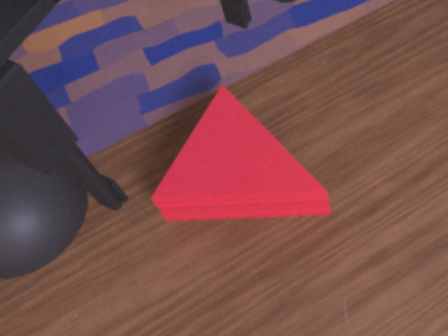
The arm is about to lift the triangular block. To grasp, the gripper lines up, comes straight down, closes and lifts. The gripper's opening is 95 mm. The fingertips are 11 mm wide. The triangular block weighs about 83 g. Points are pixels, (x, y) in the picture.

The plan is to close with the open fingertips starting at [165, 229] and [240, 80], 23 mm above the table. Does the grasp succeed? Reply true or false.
true
